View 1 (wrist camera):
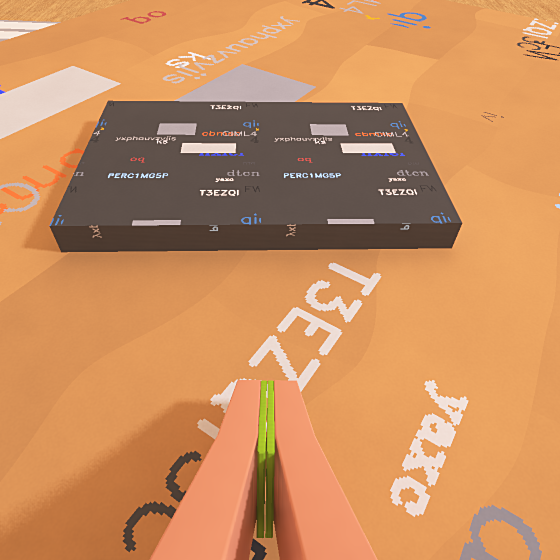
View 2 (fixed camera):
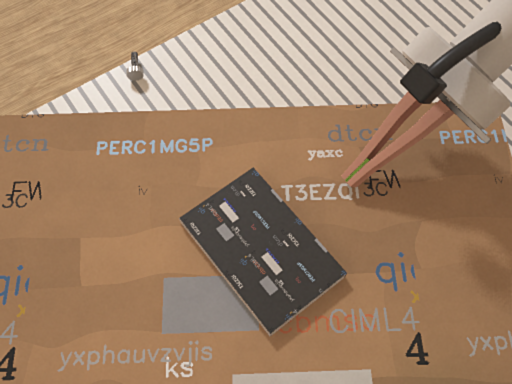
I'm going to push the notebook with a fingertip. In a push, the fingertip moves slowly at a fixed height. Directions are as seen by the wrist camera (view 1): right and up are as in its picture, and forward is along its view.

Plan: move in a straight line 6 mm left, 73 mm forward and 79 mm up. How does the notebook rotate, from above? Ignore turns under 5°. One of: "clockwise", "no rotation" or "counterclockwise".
no rotation

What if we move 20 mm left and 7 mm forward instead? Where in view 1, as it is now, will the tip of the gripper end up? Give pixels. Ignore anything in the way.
(193, 405)

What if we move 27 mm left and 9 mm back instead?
(151, 425)

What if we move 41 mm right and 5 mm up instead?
(427, 394)

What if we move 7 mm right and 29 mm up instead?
(295, 300)

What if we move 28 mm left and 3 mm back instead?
(155, 416)
